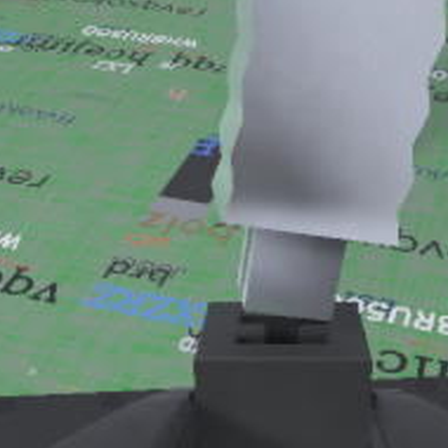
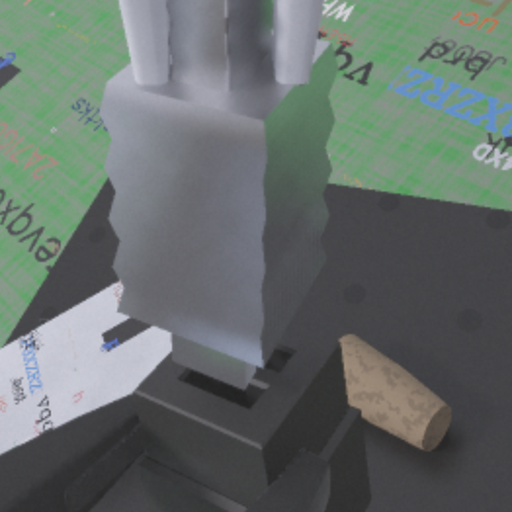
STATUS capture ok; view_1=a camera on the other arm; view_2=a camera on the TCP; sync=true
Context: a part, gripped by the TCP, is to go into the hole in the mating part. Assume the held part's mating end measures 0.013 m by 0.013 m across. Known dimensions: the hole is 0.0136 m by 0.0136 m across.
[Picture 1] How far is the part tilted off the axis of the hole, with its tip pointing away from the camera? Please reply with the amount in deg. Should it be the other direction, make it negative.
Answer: 0
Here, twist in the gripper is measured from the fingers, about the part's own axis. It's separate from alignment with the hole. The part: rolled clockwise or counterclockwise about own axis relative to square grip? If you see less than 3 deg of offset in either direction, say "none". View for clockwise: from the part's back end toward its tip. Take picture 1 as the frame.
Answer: Clockwise
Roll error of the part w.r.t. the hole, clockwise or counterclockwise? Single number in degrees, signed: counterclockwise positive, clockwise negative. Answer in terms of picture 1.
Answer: 8
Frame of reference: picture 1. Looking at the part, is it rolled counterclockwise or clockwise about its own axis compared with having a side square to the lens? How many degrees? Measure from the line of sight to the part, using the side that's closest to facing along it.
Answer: Counterclockwise, 11 deg
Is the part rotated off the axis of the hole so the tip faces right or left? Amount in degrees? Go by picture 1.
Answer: Left, 10 deg
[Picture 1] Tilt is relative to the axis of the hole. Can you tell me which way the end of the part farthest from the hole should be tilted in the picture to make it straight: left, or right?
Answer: Left
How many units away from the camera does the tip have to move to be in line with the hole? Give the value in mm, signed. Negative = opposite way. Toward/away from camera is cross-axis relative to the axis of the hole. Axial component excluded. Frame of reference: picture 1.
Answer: 1.9
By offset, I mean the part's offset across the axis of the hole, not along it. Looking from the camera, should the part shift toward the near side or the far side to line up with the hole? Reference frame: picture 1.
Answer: Far side
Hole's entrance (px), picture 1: (282, 327)
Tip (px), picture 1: (281, 302)
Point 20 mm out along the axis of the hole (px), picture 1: (282, 200)
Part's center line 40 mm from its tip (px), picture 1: (330, 25)
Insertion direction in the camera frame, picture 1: [0.00, 0.93, 0.38]
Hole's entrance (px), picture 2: (237, 364)
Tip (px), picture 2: (225, 349)
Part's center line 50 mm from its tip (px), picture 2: (223, 85)
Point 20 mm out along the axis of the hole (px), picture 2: (219, 267)
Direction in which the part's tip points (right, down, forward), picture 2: [0.03, 0.89, 0.46]
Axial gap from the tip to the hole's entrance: 4.7 mm
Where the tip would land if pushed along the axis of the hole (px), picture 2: (230, 371)
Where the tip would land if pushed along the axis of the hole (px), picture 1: (281, 331)
